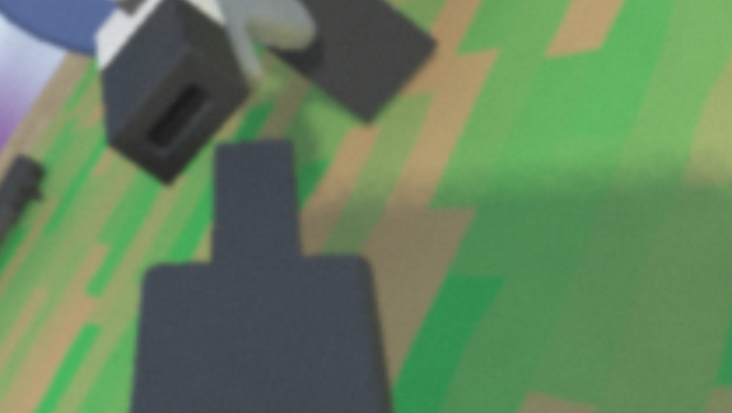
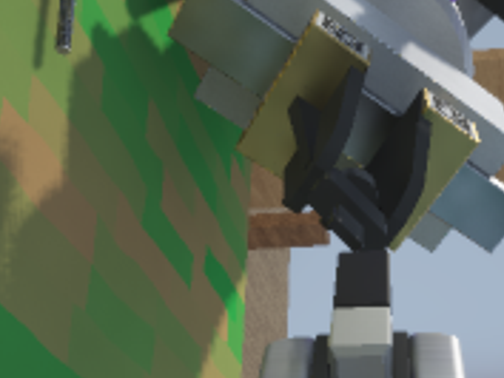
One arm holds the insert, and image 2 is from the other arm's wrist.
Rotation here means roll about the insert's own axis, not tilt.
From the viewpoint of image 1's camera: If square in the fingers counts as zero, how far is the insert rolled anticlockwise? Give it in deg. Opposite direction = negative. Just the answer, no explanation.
11

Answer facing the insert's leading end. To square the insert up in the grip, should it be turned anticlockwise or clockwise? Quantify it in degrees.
Anticlockwise, 11°

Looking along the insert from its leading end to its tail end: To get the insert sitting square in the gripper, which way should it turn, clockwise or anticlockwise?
Anticlockwise

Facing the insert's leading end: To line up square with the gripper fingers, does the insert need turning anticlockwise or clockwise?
Anticlockwise
